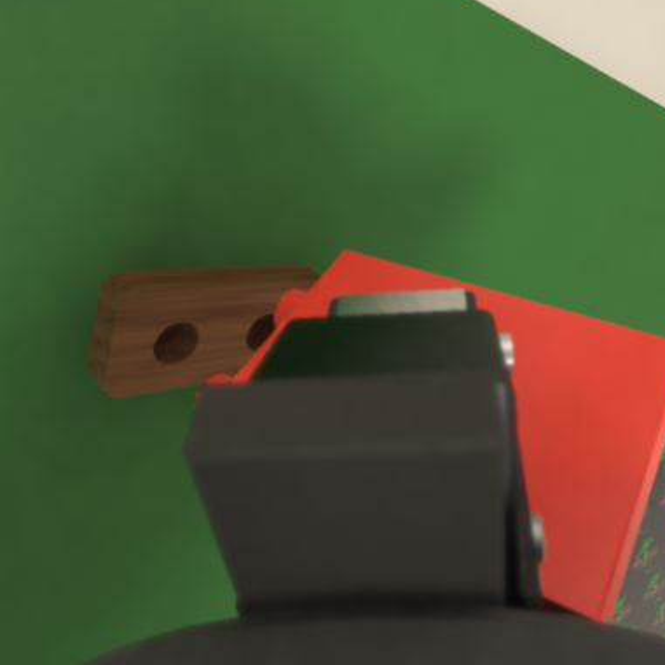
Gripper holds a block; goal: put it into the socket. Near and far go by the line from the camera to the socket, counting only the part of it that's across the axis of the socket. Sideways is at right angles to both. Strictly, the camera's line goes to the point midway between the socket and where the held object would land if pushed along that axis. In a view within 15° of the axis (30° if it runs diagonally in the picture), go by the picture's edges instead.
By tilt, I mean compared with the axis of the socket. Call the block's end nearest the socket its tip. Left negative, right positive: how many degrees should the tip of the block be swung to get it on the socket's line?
19.3°
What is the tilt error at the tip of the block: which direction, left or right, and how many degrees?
Left, 19.3°
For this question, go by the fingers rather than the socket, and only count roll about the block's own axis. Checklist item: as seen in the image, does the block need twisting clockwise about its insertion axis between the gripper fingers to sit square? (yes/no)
Yes
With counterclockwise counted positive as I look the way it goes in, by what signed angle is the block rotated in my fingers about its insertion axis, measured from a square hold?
4.7°
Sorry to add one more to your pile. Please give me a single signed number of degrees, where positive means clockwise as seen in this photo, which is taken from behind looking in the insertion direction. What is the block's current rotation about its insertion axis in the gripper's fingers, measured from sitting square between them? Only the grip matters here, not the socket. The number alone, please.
-4.7
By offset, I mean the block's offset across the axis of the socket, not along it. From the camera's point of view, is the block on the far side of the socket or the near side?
The near side
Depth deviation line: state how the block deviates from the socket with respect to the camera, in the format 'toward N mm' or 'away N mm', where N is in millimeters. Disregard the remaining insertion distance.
toward 17.9 mm
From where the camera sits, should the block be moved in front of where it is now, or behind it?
behind
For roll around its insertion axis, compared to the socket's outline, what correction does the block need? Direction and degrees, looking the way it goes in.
Clockwise 31.3°
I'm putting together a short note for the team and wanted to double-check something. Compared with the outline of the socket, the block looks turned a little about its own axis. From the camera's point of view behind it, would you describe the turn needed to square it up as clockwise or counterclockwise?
Clockwise
